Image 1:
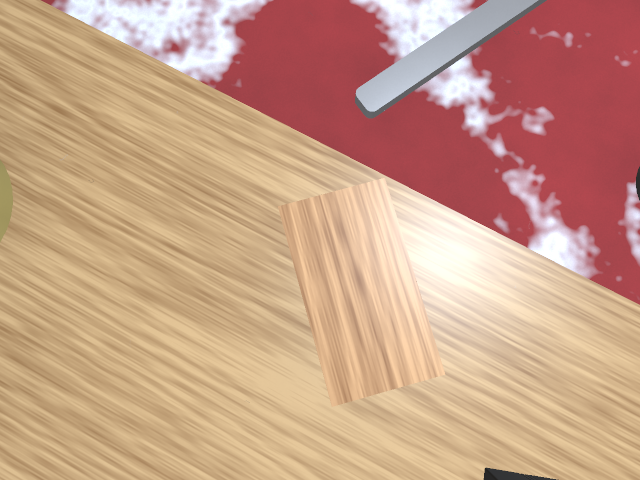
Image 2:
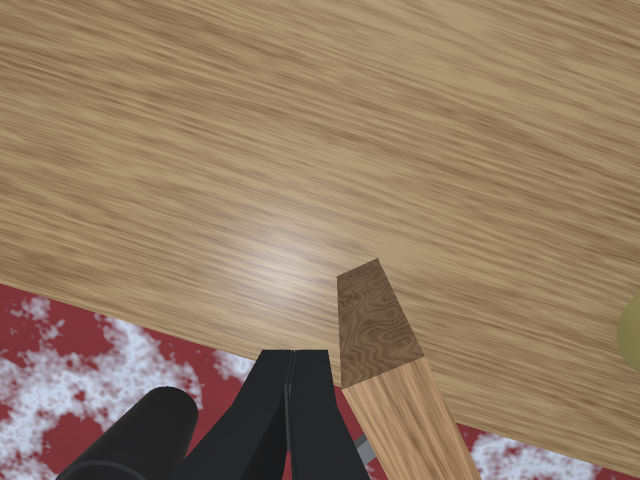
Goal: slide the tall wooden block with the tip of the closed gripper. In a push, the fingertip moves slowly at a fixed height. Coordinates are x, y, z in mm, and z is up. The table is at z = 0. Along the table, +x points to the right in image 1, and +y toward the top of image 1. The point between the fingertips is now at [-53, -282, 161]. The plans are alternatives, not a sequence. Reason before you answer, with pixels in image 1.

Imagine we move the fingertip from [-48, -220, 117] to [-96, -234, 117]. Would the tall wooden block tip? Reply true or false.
Center of mass: [349, 306]
Path: [474, 259] to [315, 303]
The push is 117 mm up, and the edge of the base is 16 mm past the center of mass.
Tipping takes table friction over about 0.1, and most tables have more.
Answer: true

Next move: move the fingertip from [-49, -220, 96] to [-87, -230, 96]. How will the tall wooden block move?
Center of mass: [349, 306]
Path: [455, 268] to [343, 299]
The push is 96 mm up, and the edge of the base is 16 mm past the center of mass.
Tipping takes table friction over about 0.2, and most tables have more.
Answer: It starts to tip over.
